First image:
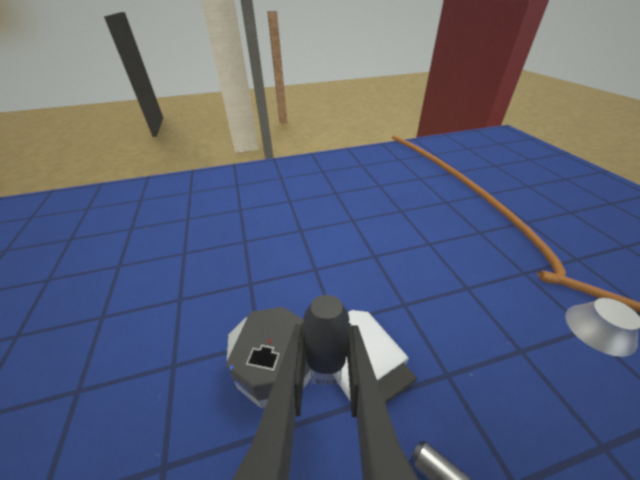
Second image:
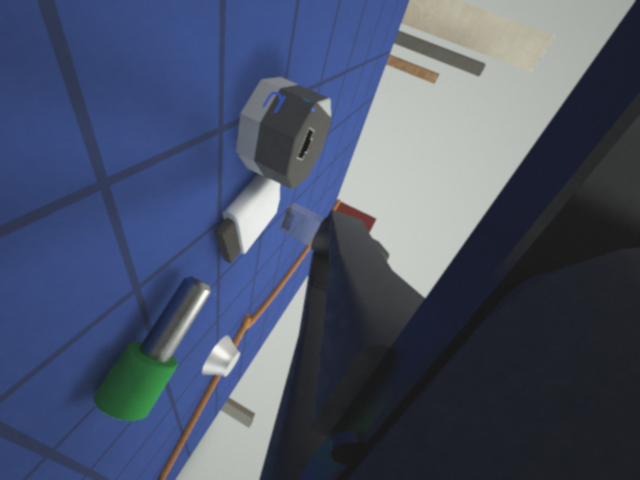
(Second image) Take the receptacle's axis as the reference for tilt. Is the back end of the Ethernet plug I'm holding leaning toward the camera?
No.
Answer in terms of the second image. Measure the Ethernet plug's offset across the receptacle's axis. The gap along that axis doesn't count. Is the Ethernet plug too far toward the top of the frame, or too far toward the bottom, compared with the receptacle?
Too far toward the bottom
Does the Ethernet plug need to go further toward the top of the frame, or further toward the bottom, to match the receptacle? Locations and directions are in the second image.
Further toward the top
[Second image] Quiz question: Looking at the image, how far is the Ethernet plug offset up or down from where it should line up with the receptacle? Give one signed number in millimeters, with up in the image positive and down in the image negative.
-29.9 mm
